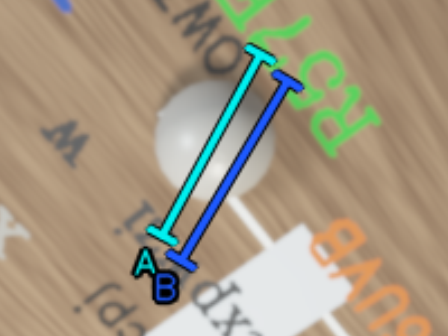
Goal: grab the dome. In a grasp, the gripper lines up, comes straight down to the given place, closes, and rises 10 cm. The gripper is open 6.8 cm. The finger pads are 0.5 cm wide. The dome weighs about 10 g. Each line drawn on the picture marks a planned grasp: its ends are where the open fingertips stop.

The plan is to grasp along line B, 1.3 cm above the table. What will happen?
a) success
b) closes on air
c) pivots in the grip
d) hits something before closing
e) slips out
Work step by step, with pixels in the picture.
Open fingertips: [181, 260] and [287, 80]
Way in: clear.
The fingers overlap it by 0.6 cm from their tips.
They meet a corner or a slope.
That's too steep for friction to hold.
Answer: e
